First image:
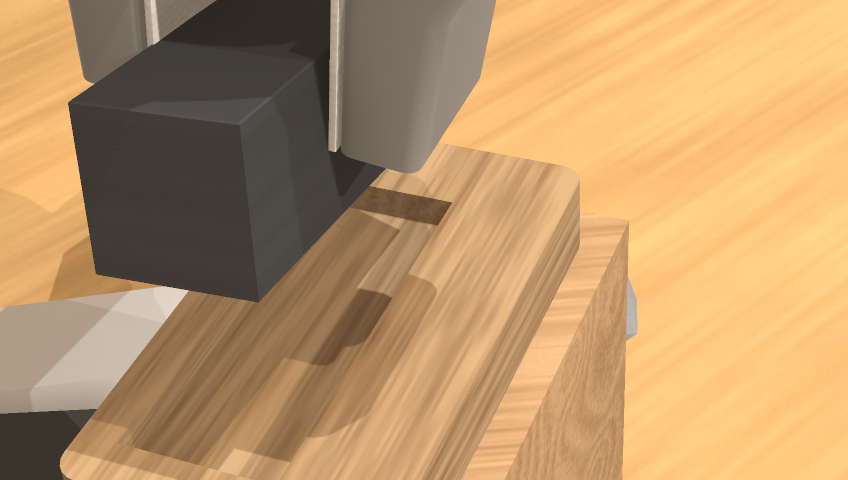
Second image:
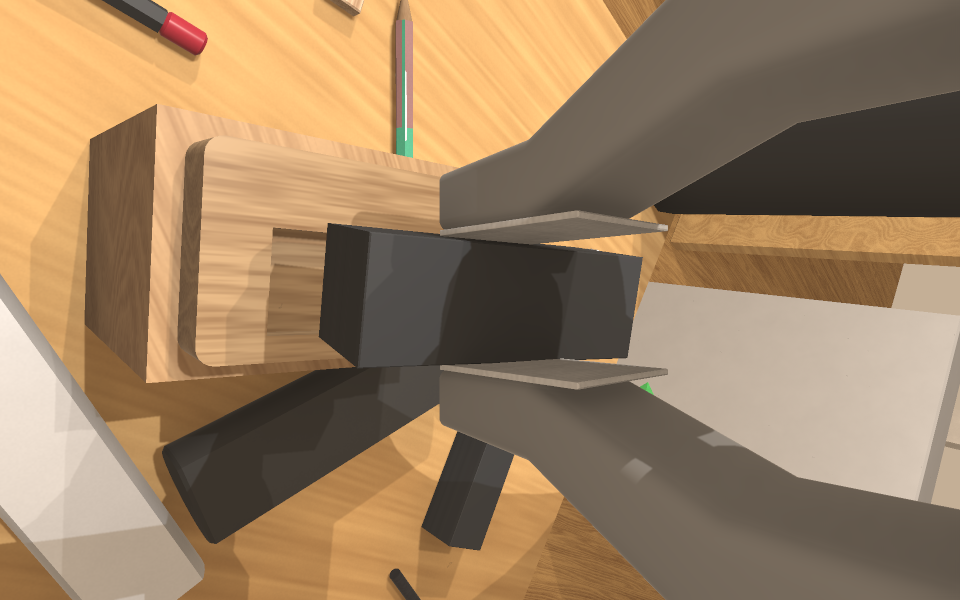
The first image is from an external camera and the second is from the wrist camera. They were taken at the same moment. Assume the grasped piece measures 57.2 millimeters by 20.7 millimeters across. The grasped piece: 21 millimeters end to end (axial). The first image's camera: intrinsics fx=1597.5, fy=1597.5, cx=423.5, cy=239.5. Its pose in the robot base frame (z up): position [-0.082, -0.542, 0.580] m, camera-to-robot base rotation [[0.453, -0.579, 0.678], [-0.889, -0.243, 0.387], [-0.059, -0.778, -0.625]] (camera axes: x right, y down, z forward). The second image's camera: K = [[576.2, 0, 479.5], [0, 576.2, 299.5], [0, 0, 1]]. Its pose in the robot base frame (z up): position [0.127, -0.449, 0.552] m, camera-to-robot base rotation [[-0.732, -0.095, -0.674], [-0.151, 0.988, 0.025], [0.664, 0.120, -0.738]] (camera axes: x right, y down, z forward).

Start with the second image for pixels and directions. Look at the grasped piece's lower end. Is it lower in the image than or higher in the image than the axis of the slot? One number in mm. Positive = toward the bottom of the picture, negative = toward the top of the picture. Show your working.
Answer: Leading end at (460, 286), slot at (392, 285)
Gap along the axis ≈ 23.6 mm
Pushed straight in, it lands at (396, 276)
Its miss has a component of 10.2 px toward the top of the picture
Scale that way ≈ 4.24 px/mm
Offset = 10.2 / 4.24 = 2.4 mm
Answer: -2.4
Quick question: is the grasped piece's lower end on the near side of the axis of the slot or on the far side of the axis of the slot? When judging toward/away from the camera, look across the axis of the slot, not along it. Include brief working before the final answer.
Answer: The second image: leading end at (460, 286), slot at (392, 285)
The first image: leading end at (290, 180), slot at (298, 313)
Let g be the gap along the axis, d the offset away from the second image's camera, and s the offset downward in the second image
s ≈ -2.4 mm
In the second image it looks 13.7 mm out along the axis: 0.55 g + 0.83 d + 0.01 s = 13.7
In the first image it looks 16.6 mm out along the axis: 0.76 g - 0.52 d + 0.4 s = 16.6
Solving: g = 23.7 mm, d = 0.8 mm
Answer: Far side
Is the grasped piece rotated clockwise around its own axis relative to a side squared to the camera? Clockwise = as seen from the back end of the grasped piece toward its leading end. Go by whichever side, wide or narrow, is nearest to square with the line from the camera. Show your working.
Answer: Across its leading end, its midline runs from (455, 335) to (466, 236)
Square to the camera, that would run from (445, 334) to (475, 238)
So it's rolled about 13° counterclockwise
Answer: No
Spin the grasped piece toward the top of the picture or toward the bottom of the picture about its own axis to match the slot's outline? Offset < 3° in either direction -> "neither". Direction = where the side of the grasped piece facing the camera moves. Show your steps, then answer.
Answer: Across its leading end, its midline runs from (455, 335) to (466, 236)
Matched to the slot, that would run from (454, 335) to (466, 236)
So it's rolled about 1° toward the bottom of the picture
Answer: neither
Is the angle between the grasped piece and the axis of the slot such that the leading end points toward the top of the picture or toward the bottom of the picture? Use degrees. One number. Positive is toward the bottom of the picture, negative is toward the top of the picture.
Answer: -4
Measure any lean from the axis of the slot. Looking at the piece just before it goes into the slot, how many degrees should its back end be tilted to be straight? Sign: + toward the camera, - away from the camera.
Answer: -10°
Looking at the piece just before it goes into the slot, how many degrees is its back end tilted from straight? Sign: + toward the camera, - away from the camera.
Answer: +10°
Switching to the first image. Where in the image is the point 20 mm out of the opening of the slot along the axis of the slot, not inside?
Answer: (281, 195)
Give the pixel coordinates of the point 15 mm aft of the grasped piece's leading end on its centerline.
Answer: (280, 68)
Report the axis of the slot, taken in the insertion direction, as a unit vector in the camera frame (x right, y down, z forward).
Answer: [0.06, 0.78, 0.63]
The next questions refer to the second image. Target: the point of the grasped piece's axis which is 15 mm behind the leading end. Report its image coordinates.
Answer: (500, 299)
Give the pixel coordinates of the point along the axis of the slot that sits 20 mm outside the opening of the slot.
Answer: (445, 295)
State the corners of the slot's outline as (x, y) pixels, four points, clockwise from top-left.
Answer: (272, 227), (487, 247), (480, 329), (266, 336)
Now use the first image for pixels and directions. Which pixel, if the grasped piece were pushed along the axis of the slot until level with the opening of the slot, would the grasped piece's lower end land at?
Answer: (310, 321)
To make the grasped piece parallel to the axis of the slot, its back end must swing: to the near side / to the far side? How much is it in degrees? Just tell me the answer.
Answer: 10° to the near side
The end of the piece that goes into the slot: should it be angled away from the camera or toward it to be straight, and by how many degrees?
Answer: Away from the camera, 10°
